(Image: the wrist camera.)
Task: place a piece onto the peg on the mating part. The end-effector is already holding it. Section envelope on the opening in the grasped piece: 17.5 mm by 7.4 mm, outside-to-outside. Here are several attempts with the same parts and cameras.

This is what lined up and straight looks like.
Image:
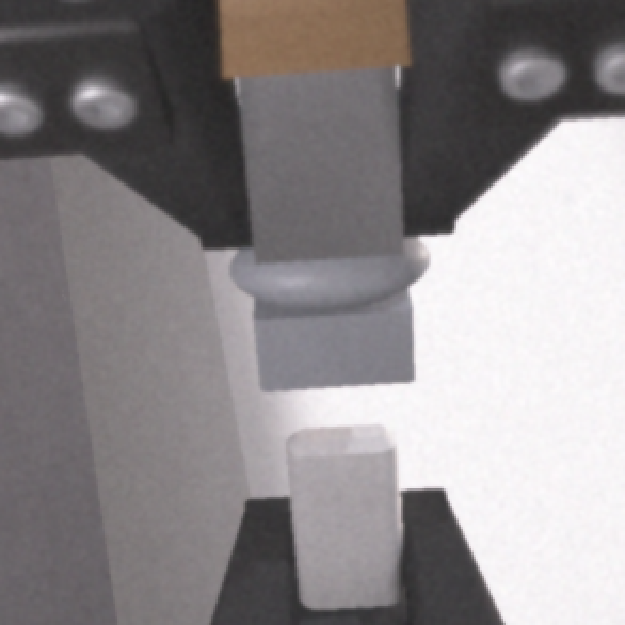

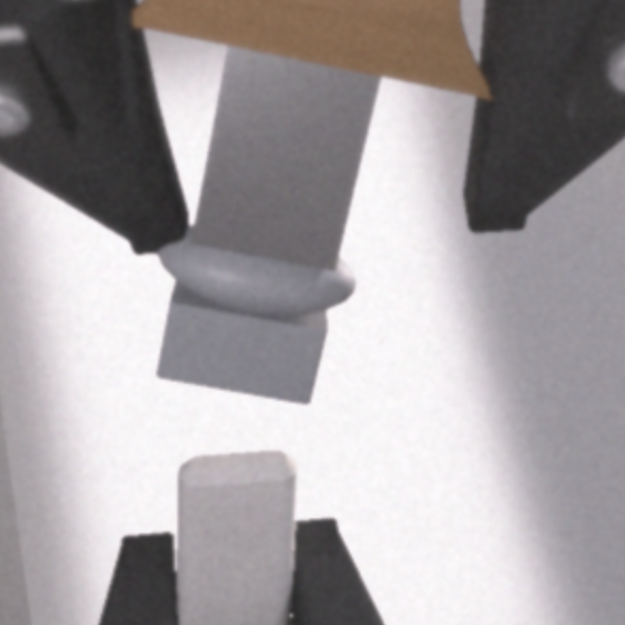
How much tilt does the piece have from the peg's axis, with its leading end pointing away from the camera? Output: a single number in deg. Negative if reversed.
-2

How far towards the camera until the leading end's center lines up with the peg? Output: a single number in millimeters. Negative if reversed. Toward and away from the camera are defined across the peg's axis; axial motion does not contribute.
8.0

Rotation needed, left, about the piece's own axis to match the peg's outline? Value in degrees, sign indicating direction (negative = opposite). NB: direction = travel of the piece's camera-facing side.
-10
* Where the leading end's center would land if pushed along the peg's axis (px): (233, 424)
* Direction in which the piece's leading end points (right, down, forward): [-0.21, 0.94, 0.28]

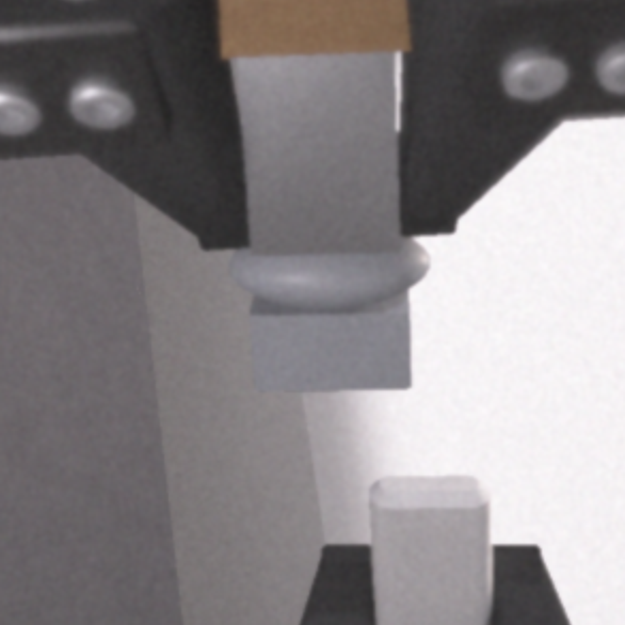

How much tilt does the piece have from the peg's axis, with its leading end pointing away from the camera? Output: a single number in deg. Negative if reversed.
-4

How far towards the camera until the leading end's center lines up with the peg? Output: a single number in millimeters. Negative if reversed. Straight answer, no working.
9.7

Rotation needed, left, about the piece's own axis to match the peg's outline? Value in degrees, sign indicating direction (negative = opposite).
1
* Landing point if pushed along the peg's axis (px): (338, 439)
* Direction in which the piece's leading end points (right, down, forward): [0.05, 0.95, 0.30]

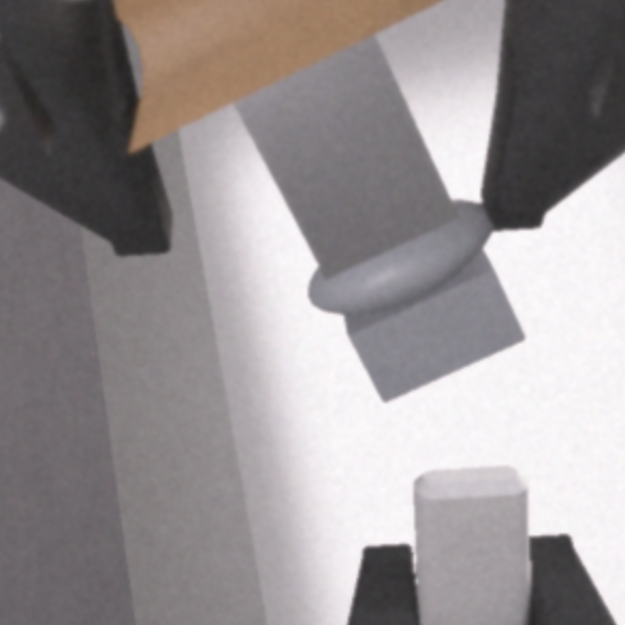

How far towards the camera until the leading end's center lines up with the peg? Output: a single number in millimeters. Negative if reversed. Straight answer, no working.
3.3

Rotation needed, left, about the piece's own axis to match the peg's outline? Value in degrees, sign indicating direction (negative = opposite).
2
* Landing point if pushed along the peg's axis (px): (451, 459)
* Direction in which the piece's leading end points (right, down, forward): [0.44, 0.86, 0.27]

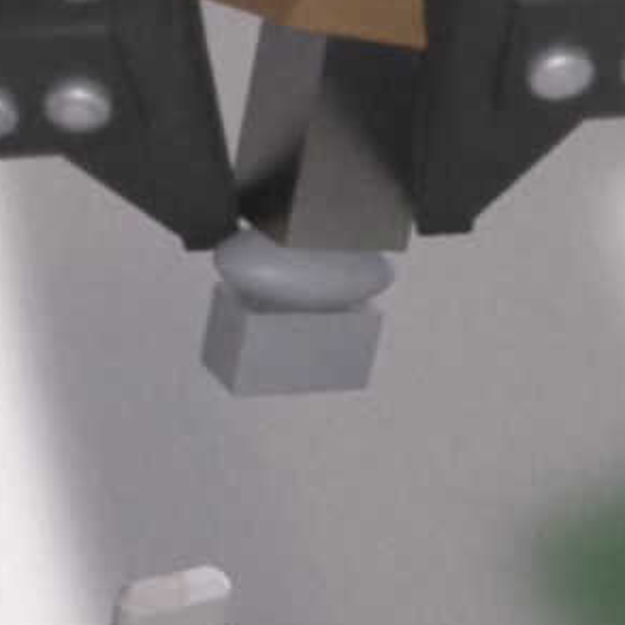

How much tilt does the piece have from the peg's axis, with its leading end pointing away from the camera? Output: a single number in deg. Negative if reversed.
0

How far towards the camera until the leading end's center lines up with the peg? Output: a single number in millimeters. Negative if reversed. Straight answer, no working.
9.3

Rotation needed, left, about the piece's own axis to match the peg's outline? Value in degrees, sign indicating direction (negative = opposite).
-3
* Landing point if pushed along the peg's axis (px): (249, 552)
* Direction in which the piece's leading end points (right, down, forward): [-0.20, 0.96, 0.19]

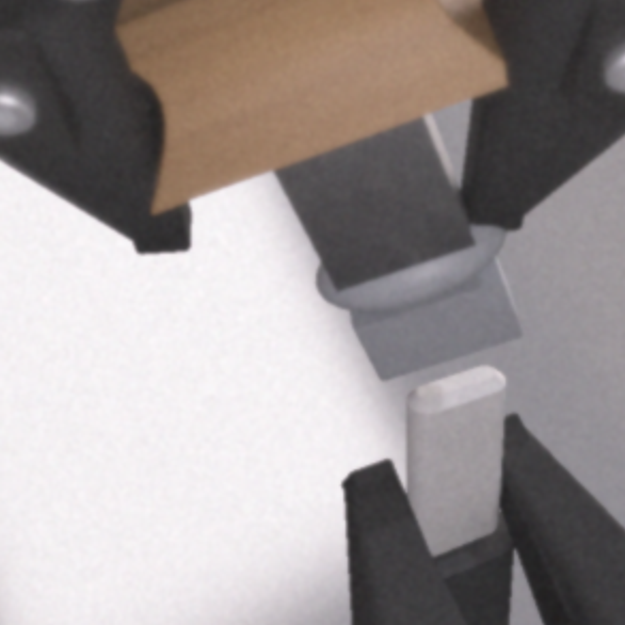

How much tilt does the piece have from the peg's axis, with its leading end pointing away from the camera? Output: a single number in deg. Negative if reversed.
13

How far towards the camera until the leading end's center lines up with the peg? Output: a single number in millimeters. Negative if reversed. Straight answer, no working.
-1.2

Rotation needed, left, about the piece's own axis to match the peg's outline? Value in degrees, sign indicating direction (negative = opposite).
-24
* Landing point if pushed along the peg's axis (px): (444, 386)
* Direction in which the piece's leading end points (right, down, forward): [0.38, 0.76, 0.53]

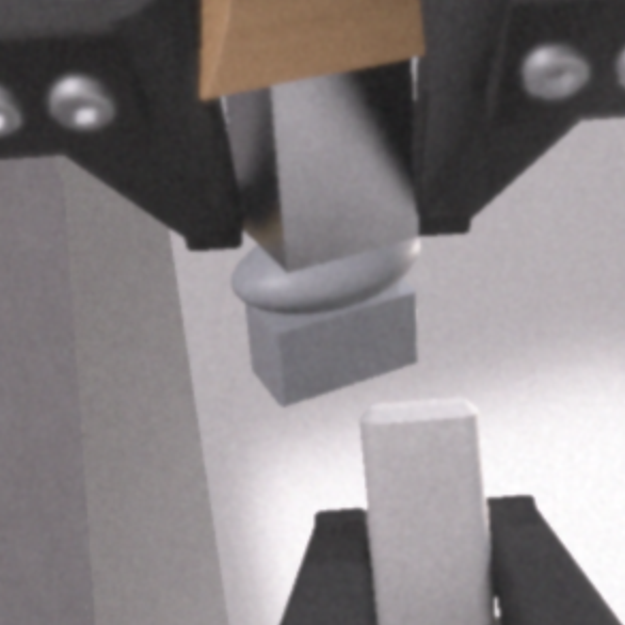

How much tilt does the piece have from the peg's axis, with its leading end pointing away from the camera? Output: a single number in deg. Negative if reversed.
22

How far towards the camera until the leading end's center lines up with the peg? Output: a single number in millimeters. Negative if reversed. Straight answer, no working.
3.0

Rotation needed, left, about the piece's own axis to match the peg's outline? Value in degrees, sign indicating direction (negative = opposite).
25
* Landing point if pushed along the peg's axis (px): (338, 404)
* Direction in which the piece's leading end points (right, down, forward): [0.07, 0.93, 0.36]

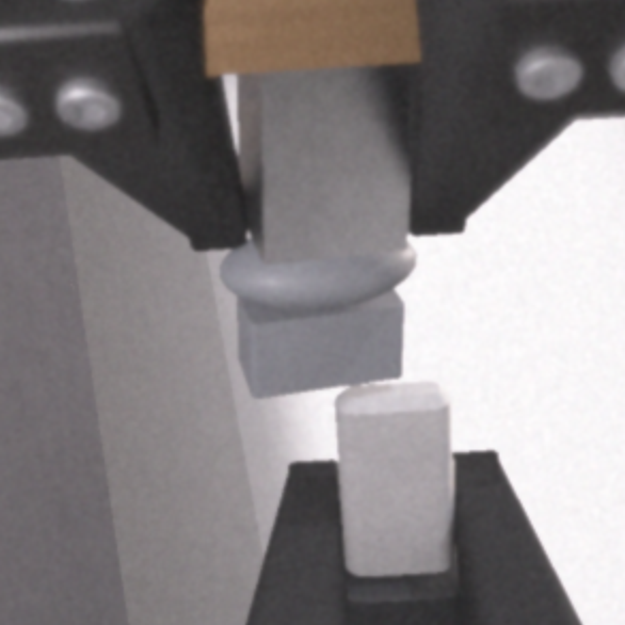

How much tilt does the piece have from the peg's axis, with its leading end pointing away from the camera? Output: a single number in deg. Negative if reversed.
-1

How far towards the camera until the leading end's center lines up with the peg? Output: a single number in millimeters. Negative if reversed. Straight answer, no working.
2.5

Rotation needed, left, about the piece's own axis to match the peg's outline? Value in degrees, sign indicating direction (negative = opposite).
14
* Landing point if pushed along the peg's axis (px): (320, 382)
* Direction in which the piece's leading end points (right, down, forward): [0.00, 0.94, 0.34]
